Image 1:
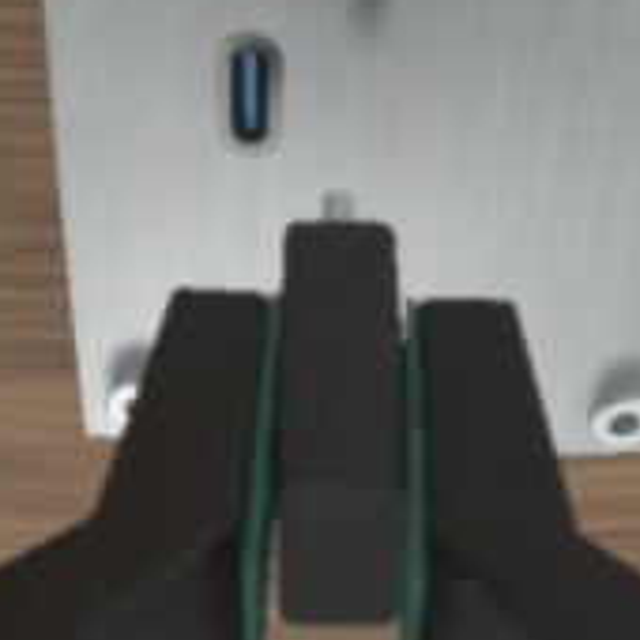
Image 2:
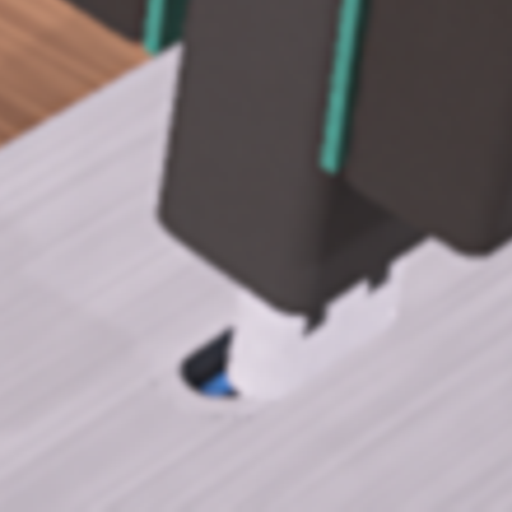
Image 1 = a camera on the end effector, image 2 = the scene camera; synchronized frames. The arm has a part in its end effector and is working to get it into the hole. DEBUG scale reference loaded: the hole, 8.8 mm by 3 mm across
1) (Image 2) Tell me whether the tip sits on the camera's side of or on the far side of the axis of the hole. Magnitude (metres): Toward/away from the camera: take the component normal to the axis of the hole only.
0.0096 m to the camera's side
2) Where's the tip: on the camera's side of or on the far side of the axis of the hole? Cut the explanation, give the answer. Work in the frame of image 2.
camera's side
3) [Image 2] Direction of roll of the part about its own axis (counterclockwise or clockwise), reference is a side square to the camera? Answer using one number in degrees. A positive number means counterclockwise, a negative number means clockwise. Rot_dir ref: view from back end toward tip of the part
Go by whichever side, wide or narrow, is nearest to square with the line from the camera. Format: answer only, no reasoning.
-34
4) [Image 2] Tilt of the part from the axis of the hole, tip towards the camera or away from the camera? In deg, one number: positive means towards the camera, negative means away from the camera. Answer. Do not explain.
-1
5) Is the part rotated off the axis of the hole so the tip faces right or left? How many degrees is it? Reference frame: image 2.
2° left
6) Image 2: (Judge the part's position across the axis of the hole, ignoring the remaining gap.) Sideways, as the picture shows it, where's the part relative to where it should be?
Too far right
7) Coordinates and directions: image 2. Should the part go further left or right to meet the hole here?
left
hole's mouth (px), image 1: (249, 96)
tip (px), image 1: (337, 233)
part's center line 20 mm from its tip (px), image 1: (338, 423)
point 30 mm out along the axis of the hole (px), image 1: (208, 360)
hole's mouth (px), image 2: (264, 342)
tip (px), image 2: (310, 349)
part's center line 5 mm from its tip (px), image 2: (328, 246)
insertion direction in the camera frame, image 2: [-0.07, 0.89, 0.45]
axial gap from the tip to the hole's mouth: 0.0079 m
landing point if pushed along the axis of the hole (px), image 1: (340, 173)
